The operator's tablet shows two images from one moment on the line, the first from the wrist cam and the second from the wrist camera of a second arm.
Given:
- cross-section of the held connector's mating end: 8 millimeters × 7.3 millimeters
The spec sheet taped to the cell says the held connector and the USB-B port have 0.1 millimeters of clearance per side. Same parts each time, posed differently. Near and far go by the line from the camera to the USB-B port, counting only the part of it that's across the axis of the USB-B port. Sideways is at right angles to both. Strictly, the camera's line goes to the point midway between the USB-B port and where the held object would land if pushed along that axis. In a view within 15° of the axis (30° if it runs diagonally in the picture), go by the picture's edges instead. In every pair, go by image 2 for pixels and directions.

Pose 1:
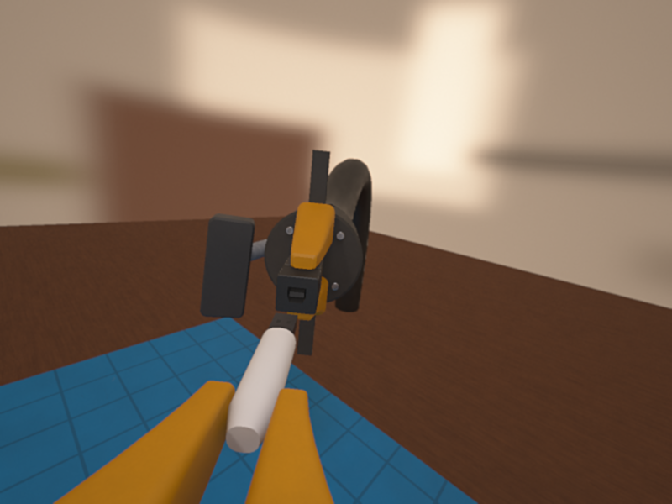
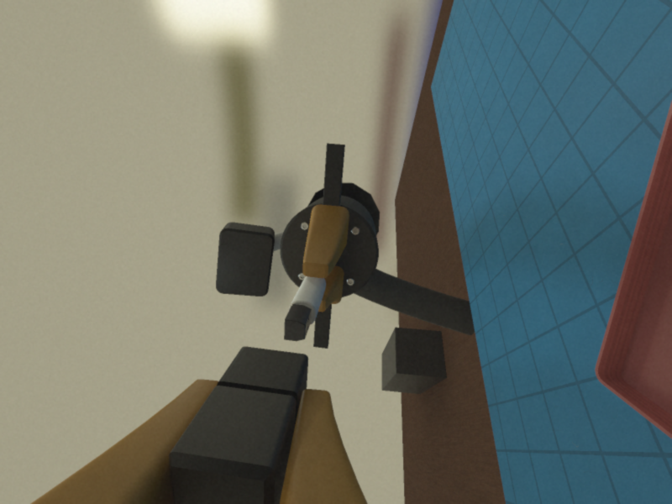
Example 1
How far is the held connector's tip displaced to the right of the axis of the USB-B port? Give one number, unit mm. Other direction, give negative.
0
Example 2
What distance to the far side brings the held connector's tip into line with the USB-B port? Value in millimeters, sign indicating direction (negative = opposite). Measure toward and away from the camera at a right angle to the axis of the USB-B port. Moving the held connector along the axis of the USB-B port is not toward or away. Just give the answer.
0
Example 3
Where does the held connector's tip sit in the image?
(294, 331)
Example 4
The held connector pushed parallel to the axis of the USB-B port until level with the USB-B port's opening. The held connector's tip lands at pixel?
(274, 379)

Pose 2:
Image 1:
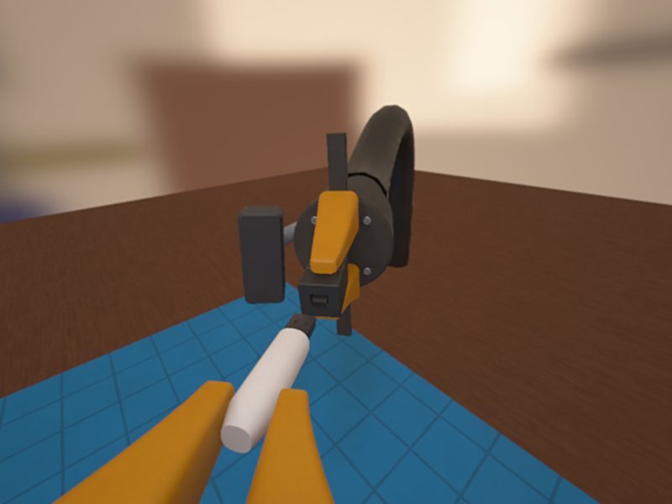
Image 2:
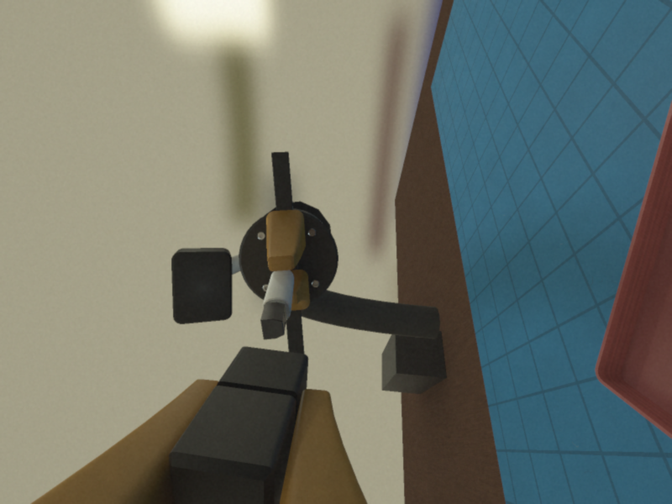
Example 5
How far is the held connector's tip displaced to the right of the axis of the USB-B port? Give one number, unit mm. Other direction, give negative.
-7
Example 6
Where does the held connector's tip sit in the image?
(272, 329)
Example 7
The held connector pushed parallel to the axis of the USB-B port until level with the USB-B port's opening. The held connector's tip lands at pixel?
(246, 376)

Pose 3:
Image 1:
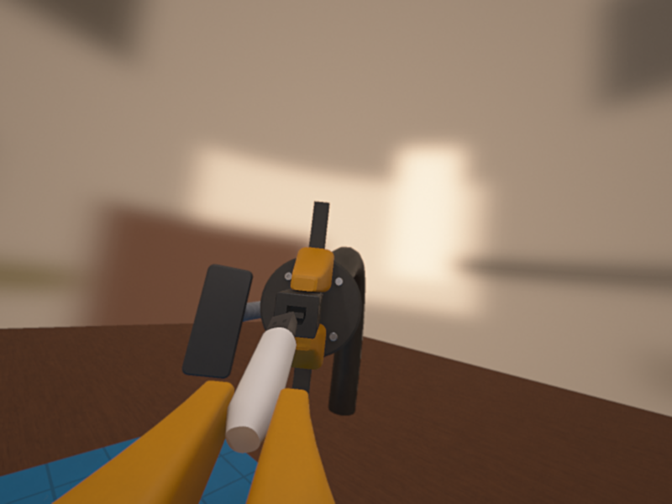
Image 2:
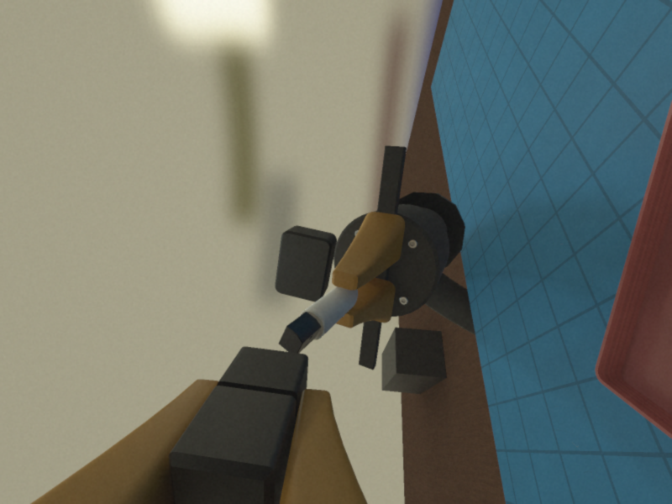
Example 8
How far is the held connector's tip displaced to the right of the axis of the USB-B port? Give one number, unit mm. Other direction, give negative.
0
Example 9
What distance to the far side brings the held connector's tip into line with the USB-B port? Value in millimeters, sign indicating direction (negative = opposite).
+1
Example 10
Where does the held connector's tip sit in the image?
(290, 342)
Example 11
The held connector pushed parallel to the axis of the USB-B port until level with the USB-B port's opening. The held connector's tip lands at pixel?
(276, 375)

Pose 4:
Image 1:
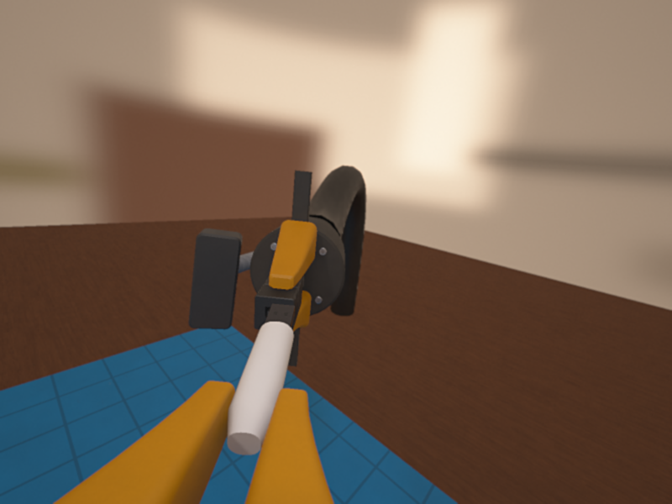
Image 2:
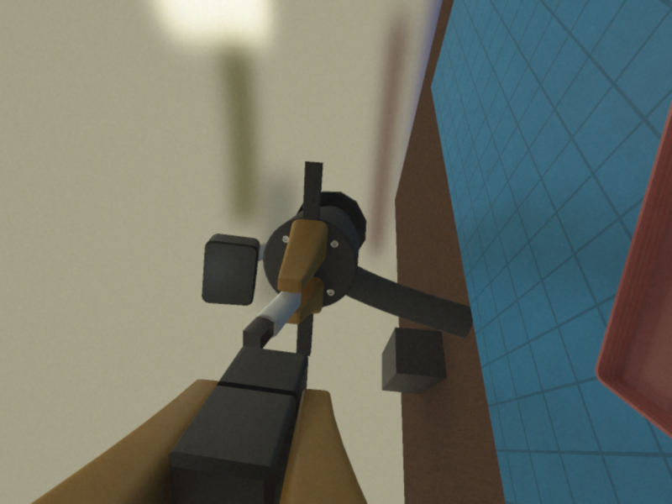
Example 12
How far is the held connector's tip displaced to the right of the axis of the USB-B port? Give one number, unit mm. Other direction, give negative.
-11
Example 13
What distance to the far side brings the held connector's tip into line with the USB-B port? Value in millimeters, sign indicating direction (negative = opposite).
-15
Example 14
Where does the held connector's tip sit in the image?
(251, 342)
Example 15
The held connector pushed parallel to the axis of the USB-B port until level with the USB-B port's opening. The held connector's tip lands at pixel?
(215, 398)
